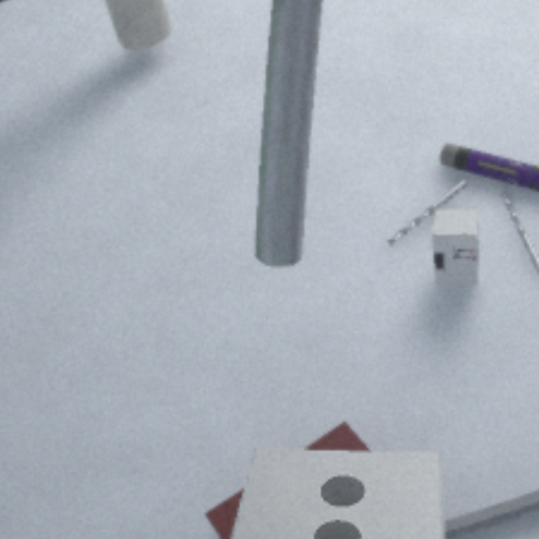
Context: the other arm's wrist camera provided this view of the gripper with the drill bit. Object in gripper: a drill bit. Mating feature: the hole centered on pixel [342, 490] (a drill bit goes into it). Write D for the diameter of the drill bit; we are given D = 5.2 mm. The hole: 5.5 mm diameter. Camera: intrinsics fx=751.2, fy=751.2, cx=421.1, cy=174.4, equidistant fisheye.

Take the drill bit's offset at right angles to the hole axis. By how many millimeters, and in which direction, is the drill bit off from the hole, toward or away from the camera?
5.4 mm away from the camera
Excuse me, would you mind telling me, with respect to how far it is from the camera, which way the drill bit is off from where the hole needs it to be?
Too far from the camera
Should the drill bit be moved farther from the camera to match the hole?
No
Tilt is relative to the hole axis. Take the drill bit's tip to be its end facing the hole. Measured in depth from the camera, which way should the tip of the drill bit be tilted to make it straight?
Away from the camera
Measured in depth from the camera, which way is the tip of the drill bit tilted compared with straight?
Toward the camera
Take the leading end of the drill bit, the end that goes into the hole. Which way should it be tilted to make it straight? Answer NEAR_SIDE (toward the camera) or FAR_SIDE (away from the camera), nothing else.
FAR_SIDE
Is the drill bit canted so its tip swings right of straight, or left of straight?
Left
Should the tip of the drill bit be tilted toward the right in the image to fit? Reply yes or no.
yes
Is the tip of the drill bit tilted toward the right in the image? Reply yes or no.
no
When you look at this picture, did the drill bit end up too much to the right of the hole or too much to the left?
left
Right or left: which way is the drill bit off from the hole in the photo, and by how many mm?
Left, 4.8 mm
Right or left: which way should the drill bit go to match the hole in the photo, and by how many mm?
Right, 4.8 mm
